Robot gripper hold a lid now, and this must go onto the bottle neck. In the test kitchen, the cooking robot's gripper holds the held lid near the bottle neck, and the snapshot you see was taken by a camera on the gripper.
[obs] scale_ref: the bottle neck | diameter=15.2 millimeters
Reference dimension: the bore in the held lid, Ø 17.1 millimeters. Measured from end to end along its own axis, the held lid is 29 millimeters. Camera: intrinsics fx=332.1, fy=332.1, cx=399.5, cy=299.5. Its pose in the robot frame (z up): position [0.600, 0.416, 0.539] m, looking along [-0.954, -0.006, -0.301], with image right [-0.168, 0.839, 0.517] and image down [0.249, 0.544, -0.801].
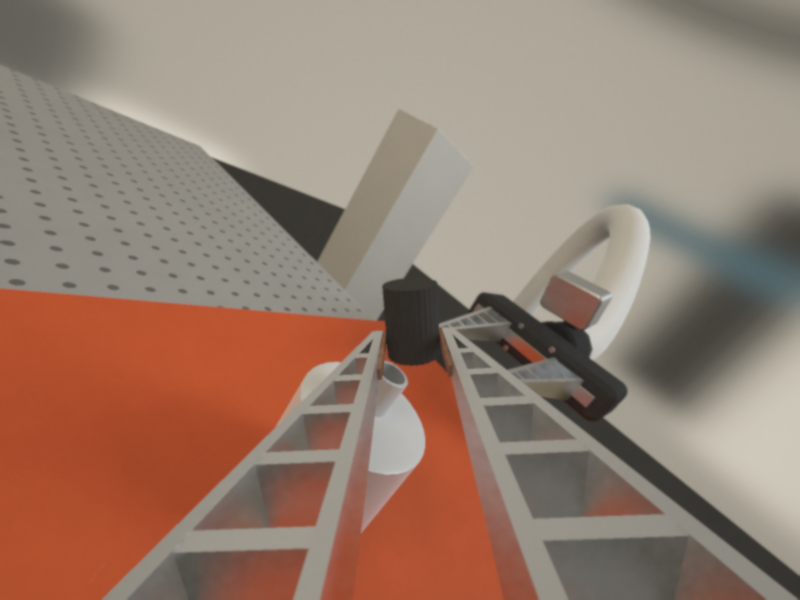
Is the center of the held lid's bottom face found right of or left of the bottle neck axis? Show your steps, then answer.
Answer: Lower end at (413, 353), bottle neck at (392, 373)
Gap along the axis ≈ 11.3 mm
Pushed straight on, it lands at (399, 374)
Its miss has a component of 6.3 px right
Scale that way ≈ 2.47 px/mm
Offset = 6.3 / 2.47 = 2.6 mm
So: right
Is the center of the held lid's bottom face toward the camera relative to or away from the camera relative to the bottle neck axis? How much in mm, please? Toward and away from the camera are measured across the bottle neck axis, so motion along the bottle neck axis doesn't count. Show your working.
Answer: Lower end at (413, 353), bottle neck at (392, 373)
Gap along the axis ≈ 11.3 mm
Pushed straight on, it lands at (399, 374)
Its miss has a component of 3.3 px away from the camera
Scale that way ≈ 1.18 px/mm
Offset = 3.3 / 1.18 = 2.8 mm
So: away, 2.8 mm
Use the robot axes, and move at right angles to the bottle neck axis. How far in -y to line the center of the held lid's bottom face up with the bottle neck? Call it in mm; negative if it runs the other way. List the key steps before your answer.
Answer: Move right ≈ -2.6 mm, along [0.12, 0.99, 0.00]
Move away from the camera ≈ -2.8 mm, along [-0.99, 0.12, 0.00]
y: -2.6 × 0.99 + -2.8 × 0.12 = -2.9 mm
So: +2.9
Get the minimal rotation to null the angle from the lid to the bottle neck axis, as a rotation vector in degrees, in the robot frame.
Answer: [-35, -2, 0]
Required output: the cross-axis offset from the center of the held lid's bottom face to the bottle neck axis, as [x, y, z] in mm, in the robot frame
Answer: [2.5, -2.9, 0.0]
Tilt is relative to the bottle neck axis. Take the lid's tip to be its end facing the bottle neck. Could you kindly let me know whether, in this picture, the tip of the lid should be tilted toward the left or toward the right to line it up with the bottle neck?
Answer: The tip should be tilted toward the left.
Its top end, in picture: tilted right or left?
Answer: left
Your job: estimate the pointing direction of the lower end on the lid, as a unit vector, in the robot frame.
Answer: [-0.04, 0.57, -0.82]
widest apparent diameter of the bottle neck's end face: 38 px
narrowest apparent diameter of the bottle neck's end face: 18 px
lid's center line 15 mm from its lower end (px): (411, 318)
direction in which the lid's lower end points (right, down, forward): [0.06, 0.96, 0.28]
